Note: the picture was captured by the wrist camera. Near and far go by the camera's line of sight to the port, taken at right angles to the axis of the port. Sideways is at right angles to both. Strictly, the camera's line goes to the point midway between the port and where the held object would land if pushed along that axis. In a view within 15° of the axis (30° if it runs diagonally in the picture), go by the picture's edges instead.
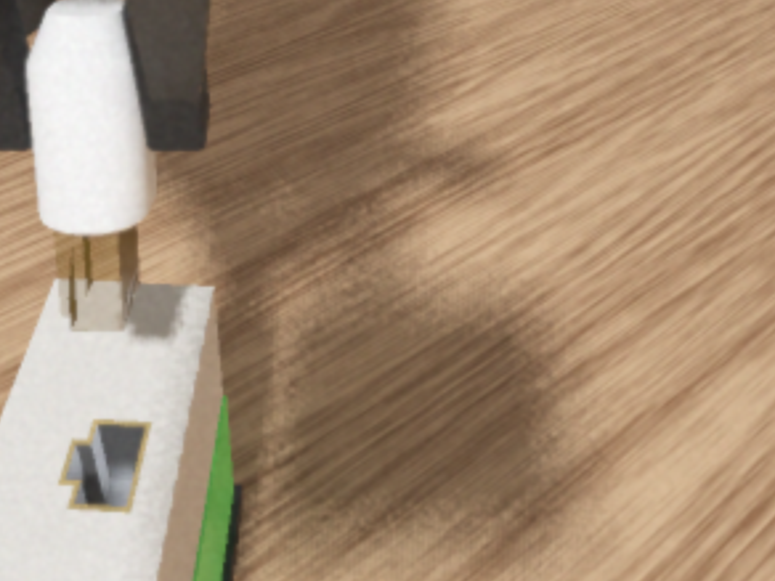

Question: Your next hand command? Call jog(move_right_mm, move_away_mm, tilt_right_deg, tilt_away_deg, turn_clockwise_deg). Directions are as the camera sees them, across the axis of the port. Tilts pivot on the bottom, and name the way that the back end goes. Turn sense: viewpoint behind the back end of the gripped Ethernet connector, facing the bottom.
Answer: jog(-3.6, -8.6, -6, -16, 3)
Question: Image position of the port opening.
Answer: (111, 463)
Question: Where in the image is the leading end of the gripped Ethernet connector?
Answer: (107, 307)
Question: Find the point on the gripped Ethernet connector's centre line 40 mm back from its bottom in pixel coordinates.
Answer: (88, 13)
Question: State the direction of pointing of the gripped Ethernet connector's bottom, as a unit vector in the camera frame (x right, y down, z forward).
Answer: [-0.02, 0.95, 0.32]
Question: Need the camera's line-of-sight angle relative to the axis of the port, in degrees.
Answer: 33 degrees
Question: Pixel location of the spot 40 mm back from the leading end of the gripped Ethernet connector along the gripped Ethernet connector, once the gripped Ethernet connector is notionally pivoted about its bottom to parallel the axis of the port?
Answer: (58, 55)
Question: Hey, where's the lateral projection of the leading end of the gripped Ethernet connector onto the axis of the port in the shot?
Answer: (89, 366)
